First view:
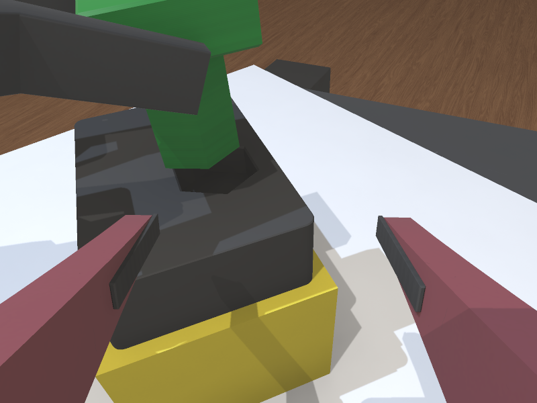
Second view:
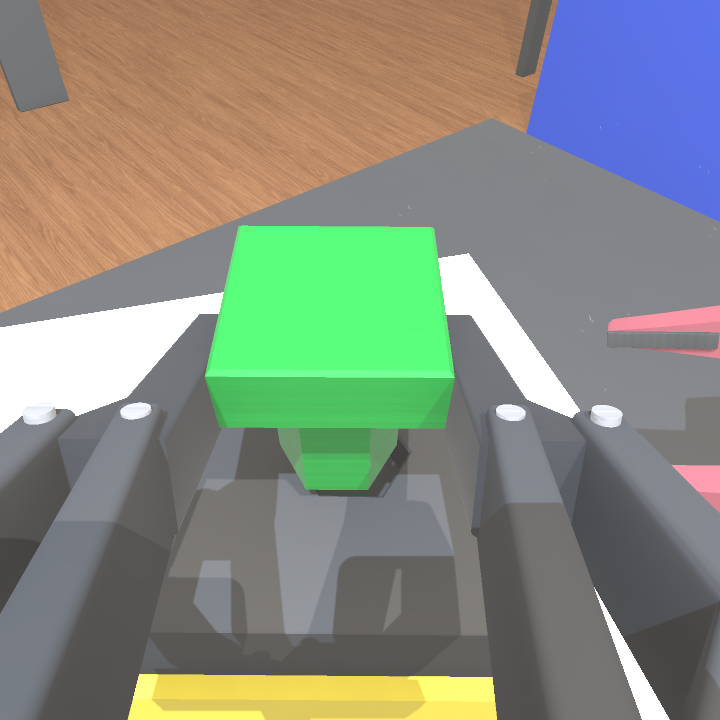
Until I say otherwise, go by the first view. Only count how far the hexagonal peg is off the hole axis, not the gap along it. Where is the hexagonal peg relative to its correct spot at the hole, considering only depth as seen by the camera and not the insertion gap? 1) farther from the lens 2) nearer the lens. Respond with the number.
1

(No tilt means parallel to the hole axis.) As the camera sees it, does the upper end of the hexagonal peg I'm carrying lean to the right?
No

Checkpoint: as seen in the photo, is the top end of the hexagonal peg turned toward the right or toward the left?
left

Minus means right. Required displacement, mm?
-4.9 mm

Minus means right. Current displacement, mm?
4.9 mm
